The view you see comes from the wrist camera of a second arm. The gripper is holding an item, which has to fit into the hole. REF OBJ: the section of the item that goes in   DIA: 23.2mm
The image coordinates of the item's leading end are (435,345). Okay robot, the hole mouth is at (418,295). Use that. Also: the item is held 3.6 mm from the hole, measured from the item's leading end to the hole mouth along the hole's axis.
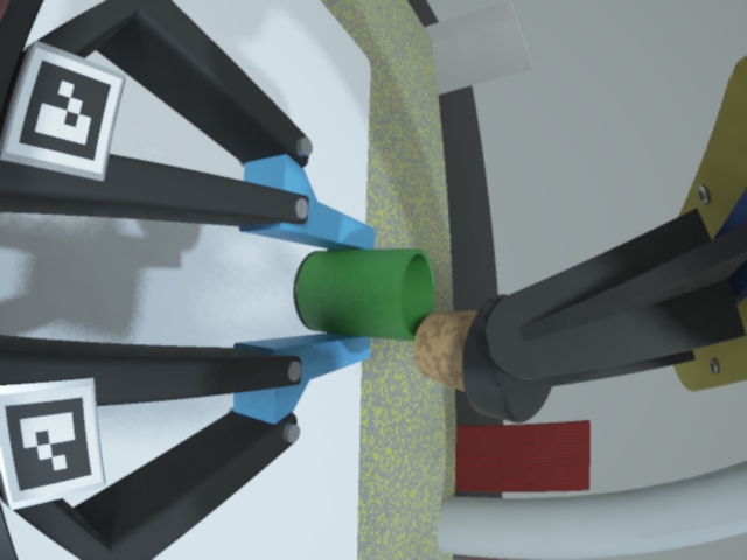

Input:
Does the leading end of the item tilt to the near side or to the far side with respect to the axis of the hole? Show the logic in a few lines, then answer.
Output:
If it were straight, the item would be seen about 71° from end-on
It's seen about 51° from end-on
Its tail end leans 71 - 51 = 20° to the near side, so its leading end points to the far side
Answer: Far side

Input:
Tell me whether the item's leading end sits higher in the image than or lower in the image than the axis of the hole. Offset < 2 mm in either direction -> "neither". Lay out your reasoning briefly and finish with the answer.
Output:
Leading end at (435,345), hole at (418,295)
Gap along the axis ≈ 3.6 mm
Pushed straight in, it lands at (424,344)
Its miss has a component of 48.7 px toward the bottom of the picture
Scale that way ≈ 3.39 px/mm
Offset = 48.7 / 3.39 = 14.4 mm
Answer: Lower

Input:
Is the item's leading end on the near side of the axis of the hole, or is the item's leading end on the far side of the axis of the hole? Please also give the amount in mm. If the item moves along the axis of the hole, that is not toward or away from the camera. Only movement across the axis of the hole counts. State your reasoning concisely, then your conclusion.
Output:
Leading end at (435,345), hole at (418,295)
Gap along the axis ≈ 3.6 mm
Pushed straight in, it lands at (424,344)
Its miss has a component of 9.5 px to the far side
Scale that way ≈ 1.22 px/mm
Offset = 9.5 / 1.22 = 7.8 mm
Answer: Far side, 7.8 mm

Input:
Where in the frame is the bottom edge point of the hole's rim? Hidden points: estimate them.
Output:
(415,336)

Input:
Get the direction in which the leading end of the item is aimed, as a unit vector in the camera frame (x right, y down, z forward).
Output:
[-0.66, -0.02, 0.75]

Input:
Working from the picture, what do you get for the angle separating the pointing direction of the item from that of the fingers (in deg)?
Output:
32°

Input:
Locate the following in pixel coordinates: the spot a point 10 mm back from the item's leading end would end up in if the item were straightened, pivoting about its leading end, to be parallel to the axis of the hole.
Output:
(468,347)
